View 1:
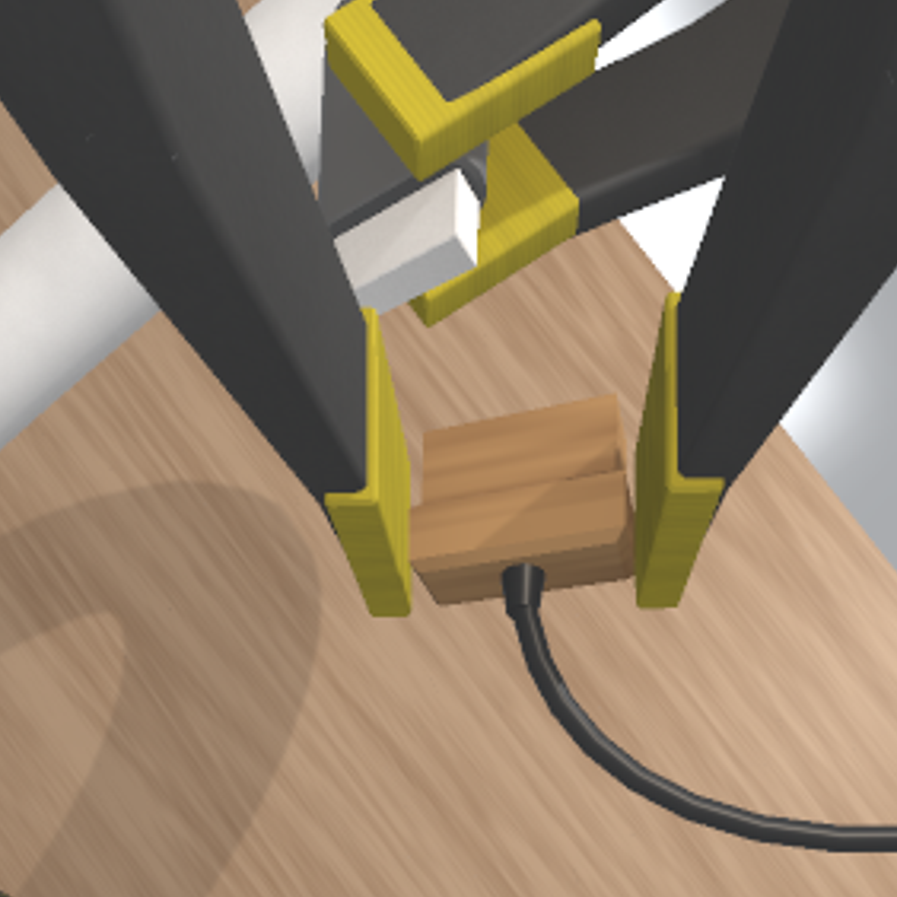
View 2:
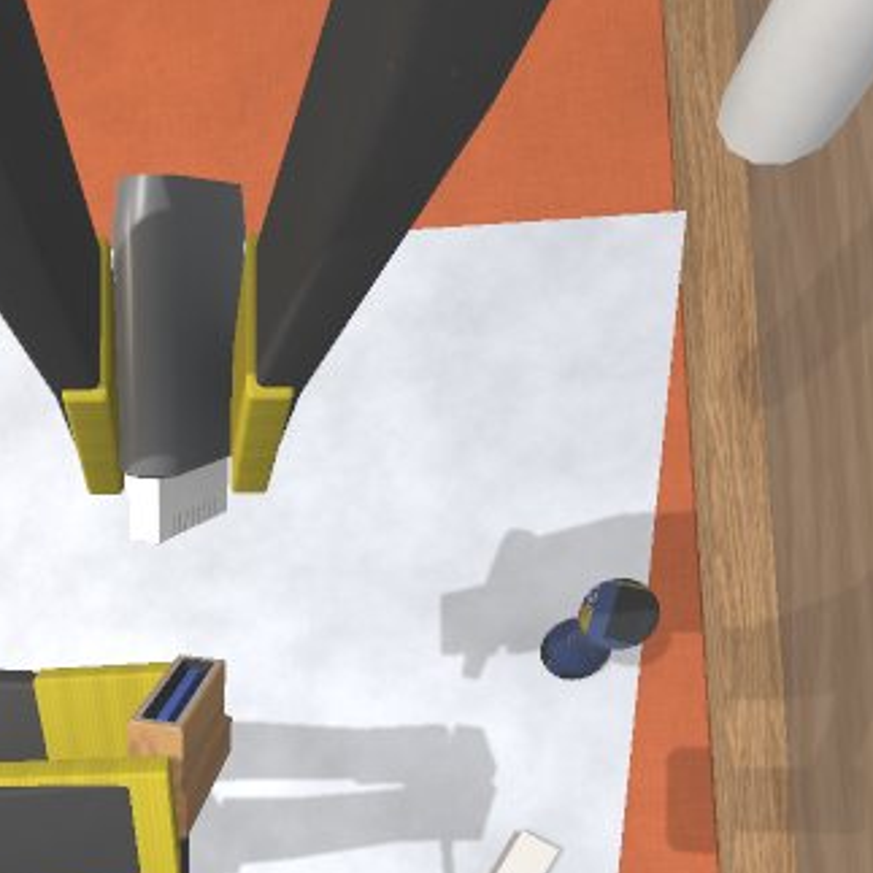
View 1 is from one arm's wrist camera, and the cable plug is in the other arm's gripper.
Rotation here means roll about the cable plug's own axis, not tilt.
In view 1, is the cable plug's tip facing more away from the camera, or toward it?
Toward

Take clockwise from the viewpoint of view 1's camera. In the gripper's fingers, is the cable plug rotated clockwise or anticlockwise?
Anticlockwise

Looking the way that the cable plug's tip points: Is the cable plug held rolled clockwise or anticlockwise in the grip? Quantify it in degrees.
31 deg clockwise
